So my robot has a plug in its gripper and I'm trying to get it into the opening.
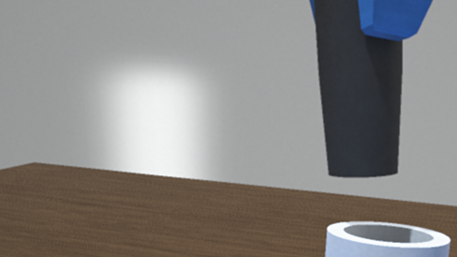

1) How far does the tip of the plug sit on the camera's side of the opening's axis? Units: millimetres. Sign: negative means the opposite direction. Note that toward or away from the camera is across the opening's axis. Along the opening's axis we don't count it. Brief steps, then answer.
Tip at (363, 173), opening at (388, 233)
Gap along the axis ≈ 9.4 mm
Pushed straight in, it lands at (358, 224)
Its miss has a component of 5.4 px away from the camera
Scale that way ≈ 1.02 px/mm
Offset = 5.4 / 1.02 = 5.3 mm
Answer: -5.3
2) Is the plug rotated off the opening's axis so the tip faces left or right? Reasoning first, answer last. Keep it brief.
Tip at (363, 173)
20 mm back along its center line: (359, 58)
If it were straight, that would be at (372, 59)
The difference has a component of 12.2 px left
At about 5.73 px/mm, that's 12.2 / 5.73 = 2.1 mm
Its back end leans asin(2.1 / 20) = 6° that way, so its tip points right
Answer: right
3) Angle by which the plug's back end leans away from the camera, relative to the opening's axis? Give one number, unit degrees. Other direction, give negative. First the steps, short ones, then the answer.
If it were straight, the plug would be seen about 86° from end-on
It's seen about 83° from end-on
Its back end leans 86 - 83 = 3° towards the camera, so its tip points away from the camera
Answer: -3
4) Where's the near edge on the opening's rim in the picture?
(388, 242)
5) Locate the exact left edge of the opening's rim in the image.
(343, 228)
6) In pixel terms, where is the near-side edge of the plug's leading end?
(361, 177)
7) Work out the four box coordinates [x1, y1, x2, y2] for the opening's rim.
[343, 224, 433, 243]
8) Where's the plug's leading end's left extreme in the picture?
(328, 174)
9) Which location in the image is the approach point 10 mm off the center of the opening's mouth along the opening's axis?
(393, 174)
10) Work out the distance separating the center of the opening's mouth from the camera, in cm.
8.4 cm
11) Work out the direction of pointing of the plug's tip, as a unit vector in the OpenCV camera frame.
[0.03, 0.99, 0.14]
